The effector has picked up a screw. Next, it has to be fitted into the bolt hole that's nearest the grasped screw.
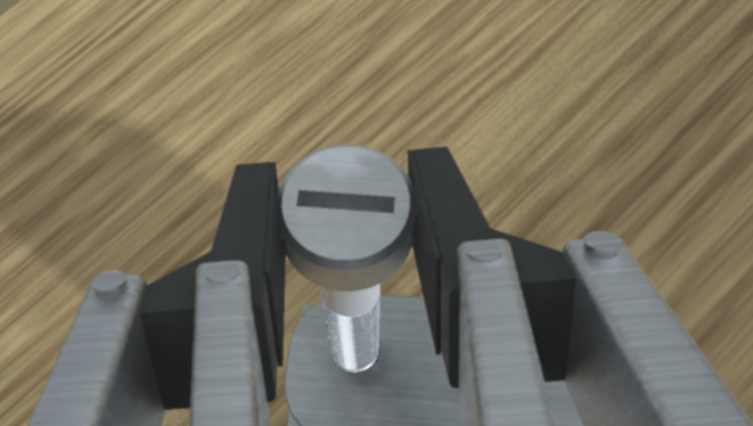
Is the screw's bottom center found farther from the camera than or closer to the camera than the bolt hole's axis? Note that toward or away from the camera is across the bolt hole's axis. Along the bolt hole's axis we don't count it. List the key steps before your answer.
Bottom at [354, 349], bolt hole at [356, 348]
Gap along the axis ≈ 1.5 mm
Pushed straight in, it lands at [355, 351]
Its miss has a component of 2.6 px closer to the camera
Scale that way ≈ 3.85 px/mm
Offset = 2.6 / 3.85 = 0.7 mm
Answer: Closer
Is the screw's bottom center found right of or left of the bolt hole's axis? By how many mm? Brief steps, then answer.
Bottom at [354, 349], bolt hole at [356, 348]
Gap along the axis ≈ 1.5 mm
Pushed straight in, it lands at [355, 351]
Its miss has a component of 2.2 px left
Scale that way ≈ 4.0 px/mm
Offset = 2.2 / 4.0 = 0.6 mm
Answer: 0.6 mm left
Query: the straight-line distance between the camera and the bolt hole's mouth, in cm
20.7 cm
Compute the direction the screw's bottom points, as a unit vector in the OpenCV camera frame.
[0.07, 0.41, 0.91]
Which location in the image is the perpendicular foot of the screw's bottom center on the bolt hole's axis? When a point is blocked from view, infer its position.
[356, 346]
